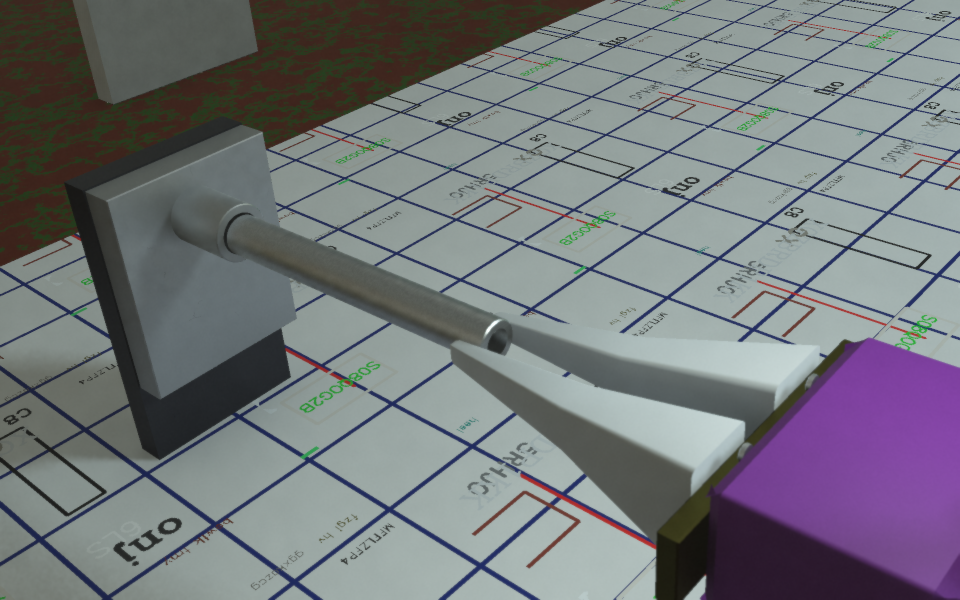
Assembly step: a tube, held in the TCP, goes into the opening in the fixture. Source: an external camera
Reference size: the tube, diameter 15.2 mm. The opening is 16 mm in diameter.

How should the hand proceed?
It's lined up and straight, so push it straight in.

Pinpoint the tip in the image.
[243, 234]

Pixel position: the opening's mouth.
[241, 233]

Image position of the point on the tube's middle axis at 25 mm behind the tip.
[288, 253]

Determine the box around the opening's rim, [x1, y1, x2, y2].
[223, 212, 258, 254]

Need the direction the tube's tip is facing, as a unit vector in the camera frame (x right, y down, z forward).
[-0.76, -0.30, 0.58]

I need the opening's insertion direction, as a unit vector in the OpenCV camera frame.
[-0.76, -0.30, 0.58]

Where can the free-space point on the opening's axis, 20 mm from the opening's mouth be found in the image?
[276, 248]

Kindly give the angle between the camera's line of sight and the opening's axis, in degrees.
42

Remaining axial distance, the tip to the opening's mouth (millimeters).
1.0 mm

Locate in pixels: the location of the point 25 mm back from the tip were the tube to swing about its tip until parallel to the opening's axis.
[288, 253]

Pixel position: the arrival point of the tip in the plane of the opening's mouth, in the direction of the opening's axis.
[242, 233]
